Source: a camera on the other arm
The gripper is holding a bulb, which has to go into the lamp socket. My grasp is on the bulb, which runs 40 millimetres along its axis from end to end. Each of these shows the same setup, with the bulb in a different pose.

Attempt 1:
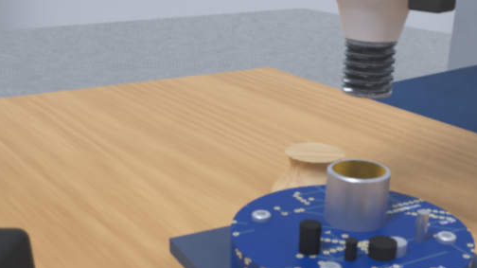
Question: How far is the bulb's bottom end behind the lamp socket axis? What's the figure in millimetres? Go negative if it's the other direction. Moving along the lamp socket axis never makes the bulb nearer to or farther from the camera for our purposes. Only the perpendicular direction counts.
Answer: 0.0

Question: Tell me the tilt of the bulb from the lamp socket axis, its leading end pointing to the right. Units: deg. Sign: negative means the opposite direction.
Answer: 0

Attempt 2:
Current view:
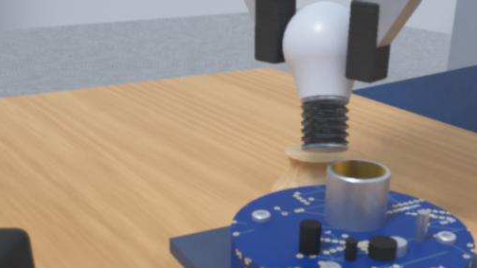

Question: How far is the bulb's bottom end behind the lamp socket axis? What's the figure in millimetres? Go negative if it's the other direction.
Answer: 3.4

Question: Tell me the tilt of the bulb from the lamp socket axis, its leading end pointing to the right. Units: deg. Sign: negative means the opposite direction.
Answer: 5

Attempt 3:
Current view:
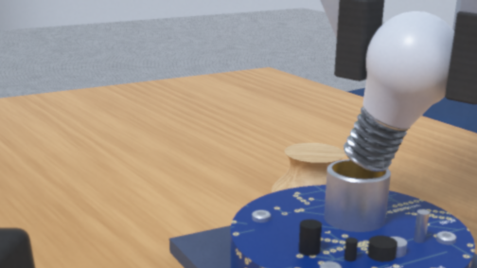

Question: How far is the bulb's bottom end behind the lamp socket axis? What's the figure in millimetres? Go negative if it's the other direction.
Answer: -1.8

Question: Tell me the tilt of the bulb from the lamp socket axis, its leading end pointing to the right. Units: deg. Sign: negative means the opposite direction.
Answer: -19

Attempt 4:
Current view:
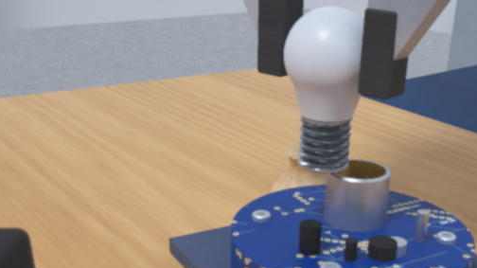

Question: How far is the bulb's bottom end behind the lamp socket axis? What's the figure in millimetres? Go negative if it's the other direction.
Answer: -4.1

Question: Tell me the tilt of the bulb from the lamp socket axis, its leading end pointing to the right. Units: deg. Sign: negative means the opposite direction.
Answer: 0

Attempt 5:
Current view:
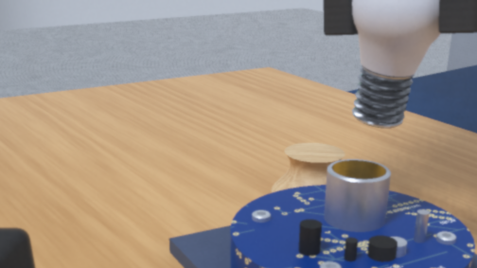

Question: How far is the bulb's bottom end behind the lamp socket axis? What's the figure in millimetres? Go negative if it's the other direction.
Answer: -2.1

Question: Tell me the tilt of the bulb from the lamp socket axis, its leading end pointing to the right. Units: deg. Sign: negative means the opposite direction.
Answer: -6

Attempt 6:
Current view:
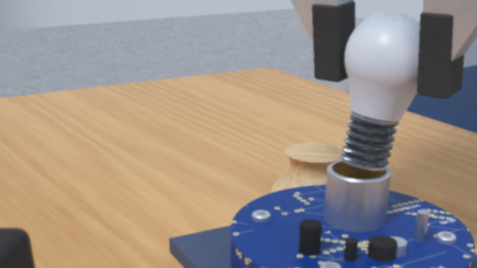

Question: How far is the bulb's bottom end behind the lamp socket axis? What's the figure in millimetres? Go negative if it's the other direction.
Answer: 1.2

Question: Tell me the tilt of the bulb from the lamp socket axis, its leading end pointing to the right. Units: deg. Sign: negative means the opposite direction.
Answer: -8

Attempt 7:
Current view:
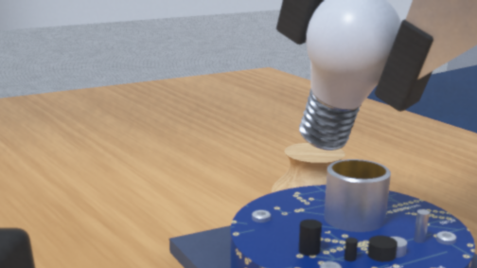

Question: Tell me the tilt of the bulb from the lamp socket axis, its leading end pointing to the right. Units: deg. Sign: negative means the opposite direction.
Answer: -13

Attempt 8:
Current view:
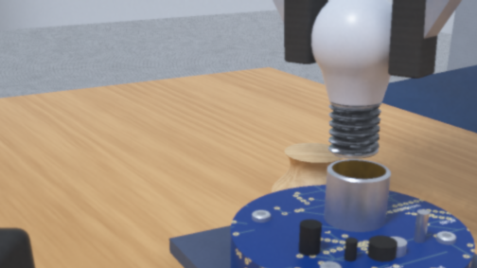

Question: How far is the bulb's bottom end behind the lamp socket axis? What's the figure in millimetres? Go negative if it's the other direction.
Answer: -2.8

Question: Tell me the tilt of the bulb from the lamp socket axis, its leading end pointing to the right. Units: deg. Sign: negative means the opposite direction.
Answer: 3
